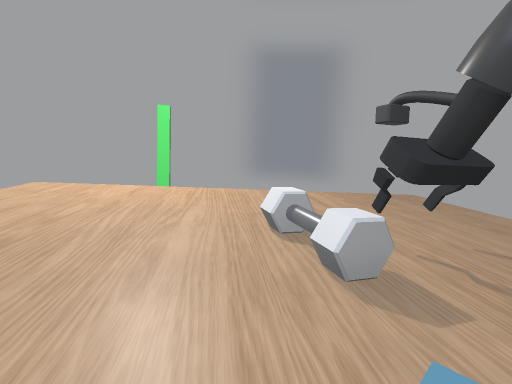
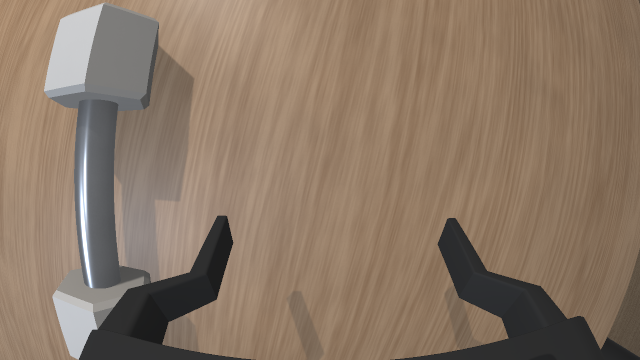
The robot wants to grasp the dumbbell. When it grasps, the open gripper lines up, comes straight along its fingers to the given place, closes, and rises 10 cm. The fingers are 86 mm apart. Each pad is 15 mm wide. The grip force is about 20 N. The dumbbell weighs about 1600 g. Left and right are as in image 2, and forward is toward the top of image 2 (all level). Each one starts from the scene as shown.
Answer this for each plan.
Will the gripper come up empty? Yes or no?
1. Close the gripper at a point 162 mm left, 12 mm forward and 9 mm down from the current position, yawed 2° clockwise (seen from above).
Yes
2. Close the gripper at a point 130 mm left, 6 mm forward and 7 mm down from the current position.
Yes
